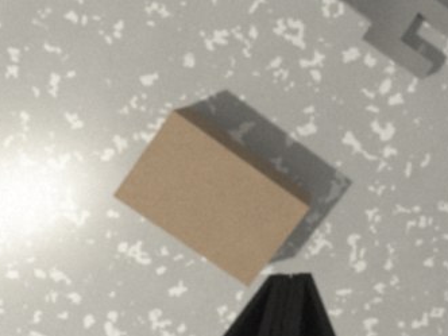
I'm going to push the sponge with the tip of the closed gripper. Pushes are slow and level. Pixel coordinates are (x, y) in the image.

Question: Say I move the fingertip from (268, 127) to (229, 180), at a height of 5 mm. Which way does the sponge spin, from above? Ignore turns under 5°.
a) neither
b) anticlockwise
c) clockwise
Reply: a
